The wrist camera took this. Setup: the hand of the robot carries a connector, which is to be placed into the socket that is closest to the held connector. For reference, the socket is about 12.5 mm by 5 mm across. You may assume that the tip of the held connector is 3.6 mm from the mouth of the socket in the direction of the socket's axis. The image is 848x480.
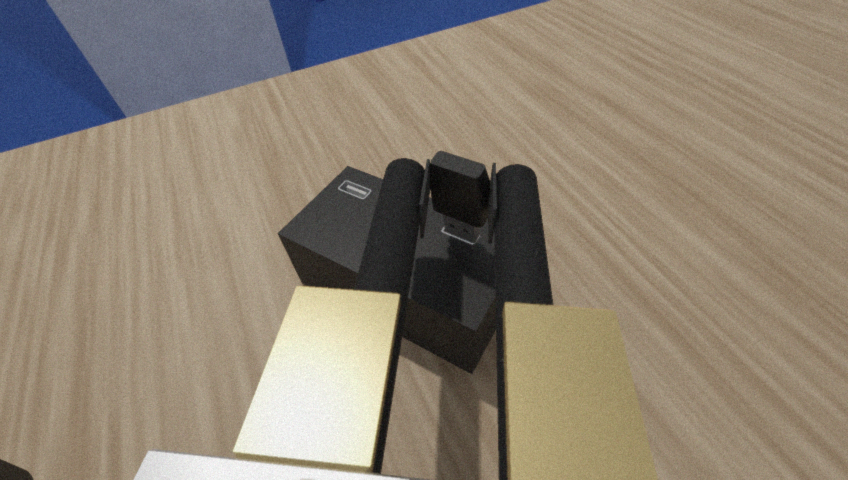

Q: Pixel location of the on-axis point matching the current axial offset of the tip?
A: [460, 226]
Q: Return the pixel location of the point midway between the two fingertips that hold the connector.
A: [459, 178]
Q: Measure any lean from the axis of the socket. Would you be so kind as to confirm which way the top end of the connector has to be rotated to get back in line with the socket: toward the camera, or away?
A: Away
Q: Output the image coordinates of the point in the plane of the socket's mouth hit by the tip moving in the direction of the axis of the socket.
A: [462, 239]
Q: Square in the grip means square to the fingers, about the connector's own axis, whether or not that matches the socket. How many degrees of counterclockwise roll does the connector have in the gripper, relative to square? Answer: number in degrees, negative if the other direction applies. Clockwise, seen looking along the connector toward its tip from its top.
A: -24
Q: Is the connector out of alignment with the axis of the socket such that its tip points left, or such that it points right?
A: right
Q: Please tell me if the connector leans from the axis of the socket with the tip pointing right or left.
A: right
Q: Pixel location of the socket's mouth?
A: [460, 232]
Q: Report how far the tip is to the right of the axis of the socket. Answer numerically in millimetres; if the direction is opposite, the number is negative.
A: 0.6
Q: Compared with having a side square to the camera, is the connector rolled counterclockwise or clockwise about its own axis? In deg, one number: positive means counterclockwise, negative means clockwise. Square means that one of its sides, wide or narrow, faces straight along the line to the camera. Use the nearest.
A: -30
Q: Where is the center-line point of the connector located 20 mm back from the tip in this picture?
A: [459, 196]
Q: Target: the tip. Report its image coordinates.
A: [462, 233]
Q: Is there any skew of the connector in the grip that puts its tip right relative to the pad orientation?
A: yes
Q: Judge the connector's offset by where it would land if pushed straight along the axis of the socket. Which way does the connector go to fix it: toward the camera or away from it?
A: Away from the camera, 3.4 mm.
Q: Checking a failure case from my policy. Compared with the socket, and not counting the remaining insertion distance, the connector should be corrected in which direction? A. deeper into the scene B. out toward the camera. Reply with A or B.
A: A
